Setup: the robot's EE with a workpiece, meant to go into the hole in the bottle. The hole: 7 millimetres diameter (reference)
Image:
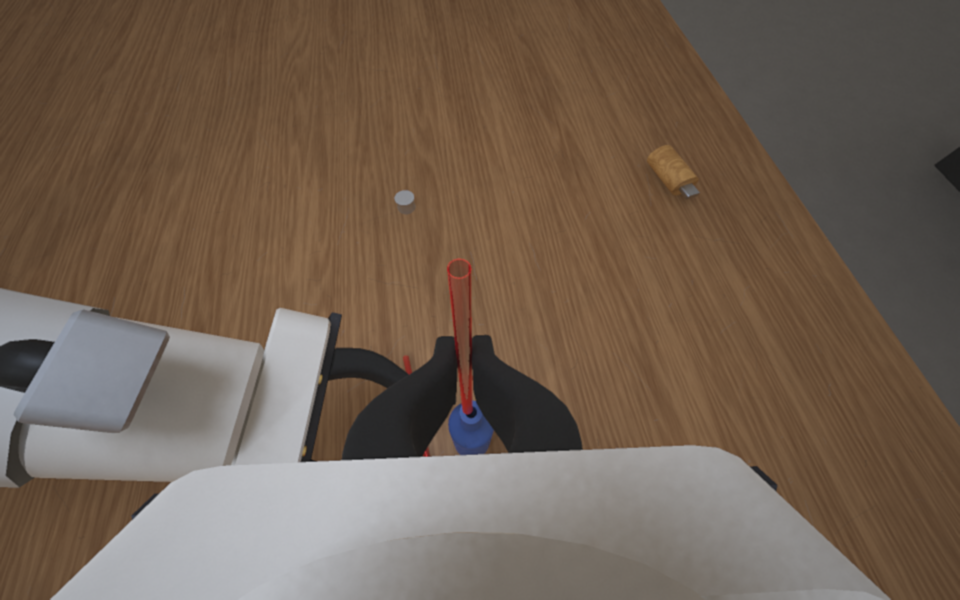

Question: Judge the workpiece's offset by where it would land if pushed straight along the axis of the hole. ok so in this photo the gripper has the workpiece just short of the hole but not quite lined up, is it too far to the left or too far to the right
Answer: too far to the left
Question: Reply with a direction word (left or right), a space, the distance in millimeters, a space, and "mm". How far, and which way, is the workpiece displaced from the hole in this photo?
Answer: left 2.0 mm
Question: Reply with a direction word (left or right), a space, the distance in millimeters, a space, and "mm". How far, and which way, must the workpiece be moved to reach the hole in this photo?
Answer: right 2.0 mm
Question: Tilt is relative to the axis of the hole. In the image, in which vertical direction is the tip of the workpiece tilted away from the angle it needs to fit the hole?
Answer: Down
